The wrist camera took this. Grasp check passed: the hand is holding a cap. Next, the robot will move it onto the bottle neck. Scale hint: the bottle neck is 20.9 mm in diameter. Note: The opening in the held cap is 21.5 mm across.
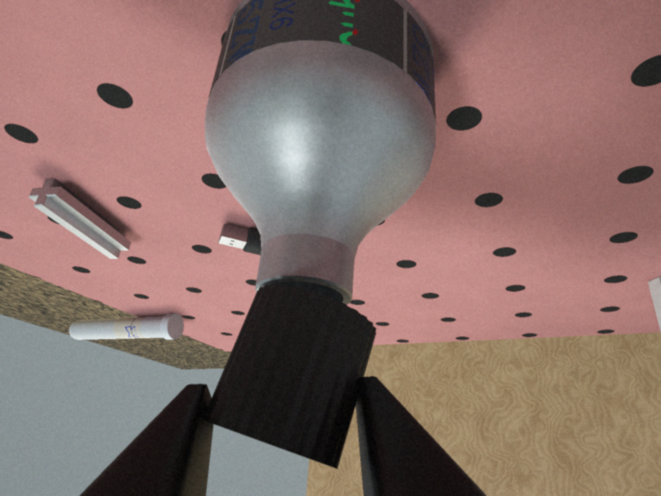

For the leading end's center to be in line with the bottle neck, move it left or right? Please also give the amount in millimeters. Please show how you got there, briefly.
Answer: Leading end at [315, 313], bottle neck at [303, 296]
Gap along the axis ≈ 4.1 mm
Pushed straight on, it lands at [317, 295]
Its miss has a component of 13.7 px right
Scale that way ≈ 4.71 px/mm
Offset = 13.7 / 4.71 = 2.9 mm
=> left, 2.9 mm
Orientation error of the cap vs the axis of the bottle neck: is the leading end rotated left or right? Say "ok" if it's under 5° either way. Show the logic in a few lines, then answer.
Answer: Leading end at [315, 313]
20 mm back along its center line: [281, 411]
If it were straight, that would be at [306, 416]
The difference has a component of 25.2 px left
At about 5.34 px/mm, that's 25.2 / 5.34 = 4.7 mm
Its rear end leans asin(4.7 / 20) = 14° that way, so its leading end points right
=> right
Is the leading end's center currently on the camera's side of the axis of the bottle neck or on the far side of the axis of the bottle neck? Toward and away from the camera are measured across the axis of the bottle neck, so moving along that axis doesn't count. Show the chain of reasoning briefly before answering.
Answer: Leading end at [315, 313], bottle neck at [303, 296]
Gap along the axis ≈ 4.1 mm
Pushed straight on, it lands at [317, 295]
Its miss has a component of 2.7 px towards the camera
Scale that way ≈ 1.61 px/mm
Offset = 2.7 / 1.61 = 1.7 mm
=> camera's side
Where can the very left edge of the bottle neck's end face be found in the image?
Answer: [257, 291]
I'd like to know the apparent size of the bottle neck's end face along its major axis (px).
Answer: 94 px
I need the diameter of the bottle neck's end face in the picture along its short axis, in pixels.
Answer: 32 px
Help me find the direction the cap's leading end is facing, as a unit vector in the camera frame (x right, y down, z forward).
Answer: [0.31, -0.85, 0.42]
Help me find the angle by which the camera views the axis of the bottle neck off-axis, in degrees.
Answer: 70°
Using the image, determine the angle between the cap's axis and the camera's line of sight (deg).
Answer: 74°
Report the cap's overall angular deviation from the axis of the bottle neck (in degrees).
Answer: 14°
